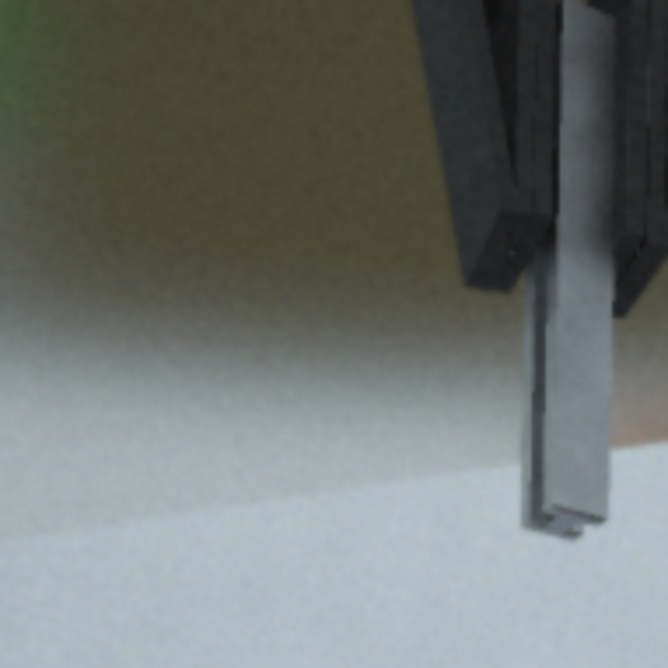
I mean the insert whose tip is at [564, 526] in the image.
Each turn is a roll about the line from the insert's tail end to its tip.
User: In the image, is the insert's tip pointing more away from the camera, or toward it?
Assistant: Toward
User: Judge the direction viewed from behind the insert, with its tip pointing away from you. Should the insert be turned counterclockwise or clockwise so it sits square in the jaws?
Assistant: Clockwise
